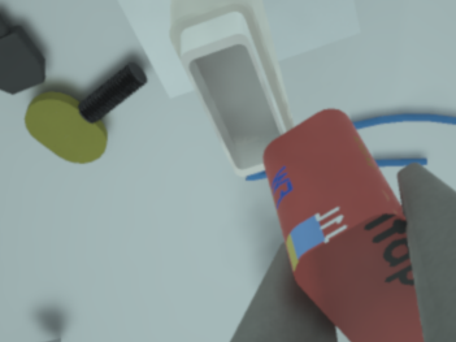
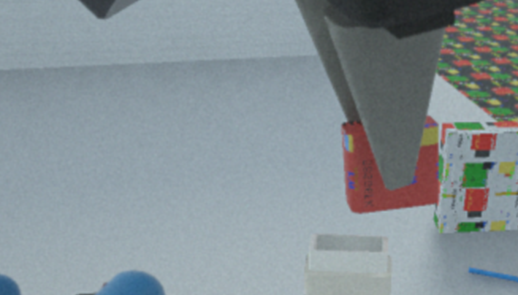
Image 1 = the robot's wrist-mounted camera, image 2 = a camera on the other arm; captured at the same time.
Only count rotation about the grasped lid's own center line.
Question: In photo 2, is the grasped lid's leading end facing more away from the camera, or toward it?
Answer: Away
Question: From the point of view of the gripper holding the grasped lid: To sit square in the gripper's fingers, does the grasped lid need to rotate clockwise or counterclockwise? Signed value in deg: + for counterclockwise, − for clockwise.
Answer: 8.2
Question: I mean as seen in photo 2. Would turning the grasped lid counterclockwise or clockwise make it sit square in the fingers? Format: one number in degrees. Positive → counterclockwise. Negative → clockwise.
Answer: 8.2
